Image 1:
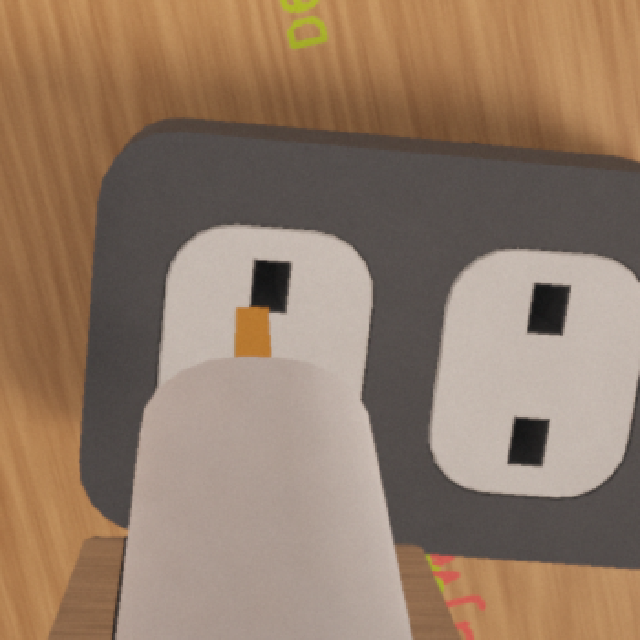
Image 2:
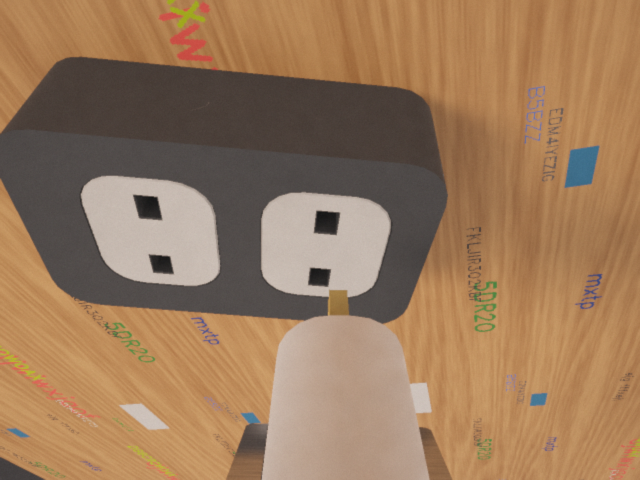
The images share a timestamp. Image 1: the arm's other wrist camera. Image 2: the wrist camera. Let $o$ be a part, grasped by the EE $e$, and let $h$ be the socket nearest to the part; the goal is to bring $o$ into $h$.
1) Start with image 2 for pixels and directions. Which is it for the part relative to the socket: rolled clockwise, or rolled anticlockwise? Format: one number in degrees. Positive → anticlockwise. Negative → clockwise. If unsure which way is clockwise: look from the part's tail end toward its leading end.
+4
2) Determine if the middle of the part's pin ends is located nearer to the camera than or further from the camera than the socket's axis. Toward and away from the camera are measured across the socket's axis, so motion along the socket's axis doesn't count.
Further
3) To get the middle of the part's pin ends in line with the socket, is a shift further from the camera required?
No
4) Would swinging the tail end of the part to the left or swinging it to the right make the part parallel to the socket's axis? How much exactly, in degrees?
Left, 1°
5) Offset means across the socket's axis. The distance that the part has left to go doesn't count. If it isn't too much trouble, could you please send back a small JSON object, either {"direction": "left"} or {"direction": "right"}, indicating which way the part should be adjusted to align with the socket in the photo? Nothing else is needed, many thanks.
{"direction": "left"}
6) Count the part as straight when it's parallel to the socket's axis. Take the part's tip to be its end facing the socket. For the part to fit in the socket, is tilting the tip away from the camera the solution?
No
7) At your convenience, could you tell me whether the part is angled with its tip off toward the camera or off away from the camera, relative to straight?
Away
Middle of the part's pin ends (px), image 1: x=247, y=395
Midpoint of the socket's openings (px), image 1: x=263, y=354
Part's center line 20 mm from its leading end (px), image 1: x=250, y=515
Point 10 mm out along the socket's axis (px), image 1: x=268, y=376
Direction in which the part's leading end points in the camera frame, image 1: [0.01, -0.48, 0.88]
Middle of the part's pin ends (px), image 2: x=335, y=338
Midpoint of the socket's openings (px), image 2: x=322, y=251
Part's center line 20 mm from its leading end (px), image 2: x=337, y=403
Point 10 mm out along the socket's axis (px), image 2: x=321, y=282
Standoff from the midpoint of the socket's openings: 24 mm
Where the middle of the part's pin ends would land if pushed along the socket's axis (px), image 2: x=336, y=259
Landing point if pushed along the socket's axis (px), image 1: x=239, y=337
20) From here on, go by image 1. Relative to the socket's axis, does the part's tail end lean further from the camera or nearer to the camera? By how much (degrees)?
Further, 19°
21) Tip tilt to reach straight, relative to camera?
19° away from the camera.
